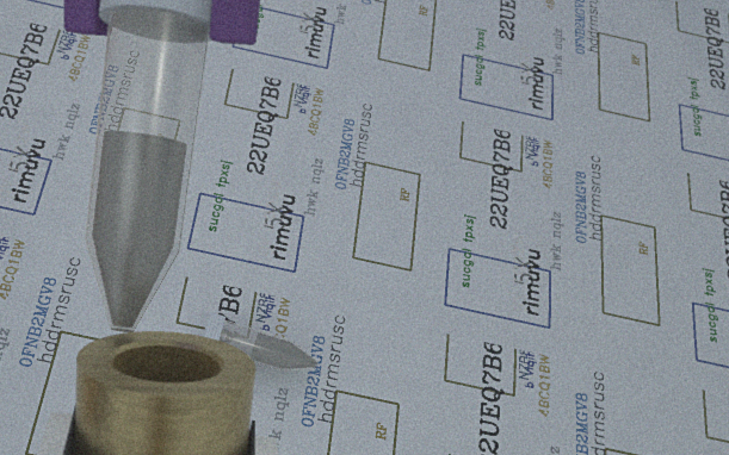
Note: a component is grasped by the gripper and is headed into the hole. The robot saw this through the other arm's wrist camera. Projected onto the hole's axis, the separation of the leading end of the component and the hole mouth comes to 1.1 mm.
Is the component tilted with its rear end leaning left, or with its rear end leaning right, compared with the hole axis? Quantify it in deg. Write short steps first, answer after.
Leading end at (122, 330)
50 mm back along its center line: (156, 53)
If it were straight, that would be at (133, 43)
The difference has a component of 22.2 px right
At about 5.88 px/mm, that's 22.2 / 5.88 = 3.8 mm
Its rear end leans asin(3.8 / 50) = 4° that way, so its leading end points left
So: Right, 4 degrees

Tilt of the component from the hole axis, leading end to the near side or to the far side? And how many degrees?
Near side, 11 degrees

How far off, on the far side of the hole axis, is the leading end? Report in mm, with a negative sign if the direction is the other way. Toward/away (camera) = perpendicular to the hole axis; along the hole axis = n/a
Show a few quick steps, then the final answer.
Leading end at (122, 330), hole at (166, 360)
Gap along the axis ≈ 1.1 mm
Pushed straight in, it lands at (121, 335)
Its miss has a component of 22.0 px to the far side
Scale that way ≈ 1.89 px/mm
Offset = 22.0 / 1.89 = 11.6 mm
So: 11.6
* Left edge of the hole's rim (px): (112, 357)
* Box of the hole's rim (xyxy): [112, 341, 220, 381]
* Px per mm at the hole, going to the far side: 2.1
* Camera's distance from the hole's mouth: 12.8 cm
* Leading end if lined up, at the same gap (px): (167, 354)
